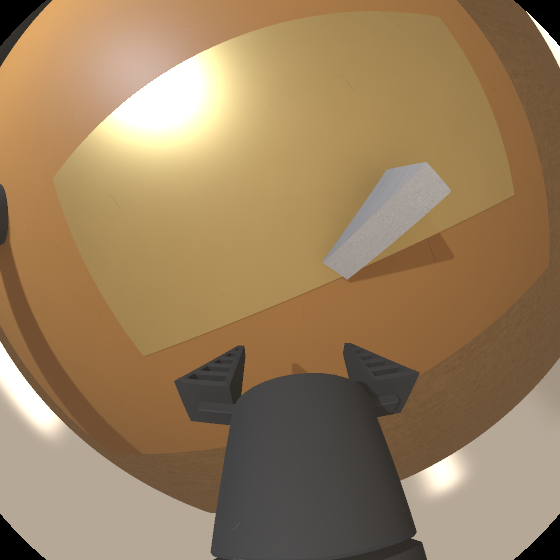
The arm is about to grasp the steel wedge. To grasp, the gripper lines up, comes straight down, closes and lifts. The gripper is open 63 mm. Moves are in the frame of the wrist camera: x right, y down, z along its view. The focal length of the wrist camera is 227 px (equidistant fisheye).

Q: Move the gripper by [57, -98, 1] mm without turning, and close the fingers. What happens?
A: It's held firmly, and lifts cleanly.

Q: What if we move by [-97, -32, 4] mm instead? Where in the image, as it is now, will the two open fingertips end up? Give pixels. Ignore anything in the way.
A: [121, 297] and [194, 298]

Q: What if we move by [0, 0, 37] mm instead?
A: [251, 336] and [331, 335]

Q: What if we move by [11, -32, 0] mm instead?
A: [262, 300] and [362, 298]

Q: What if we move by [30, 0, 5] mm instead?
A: [292, 348] and [381, 343]

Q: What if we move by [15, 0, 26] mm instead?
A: [269, 340] and [352, 337]

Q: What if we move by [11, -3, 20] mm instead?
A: [263, 339] and [350, 336]
